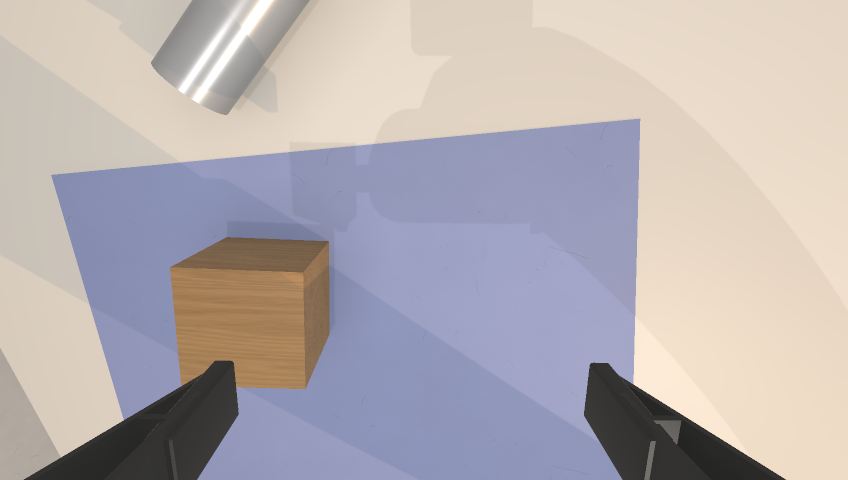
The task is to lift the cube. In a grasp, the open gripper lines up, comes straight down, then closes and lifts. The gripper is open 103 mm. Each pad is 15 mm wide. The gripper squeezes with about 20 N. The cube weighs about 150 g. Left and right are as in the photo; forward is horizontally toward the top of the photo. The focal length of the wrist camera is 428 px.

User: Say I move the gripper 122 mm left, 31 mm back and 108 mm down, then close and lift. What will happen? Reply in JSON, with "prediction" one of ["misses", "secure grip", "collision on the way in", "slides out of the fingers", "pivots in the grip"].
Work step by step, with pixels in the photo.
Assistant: Open fingertips: (99, 328) and (288, 329)
Their height above the table: 38 mm
Way in: a finger hits the cube at (274, 335).
Answer: {"prediction": "collision on the way in"}
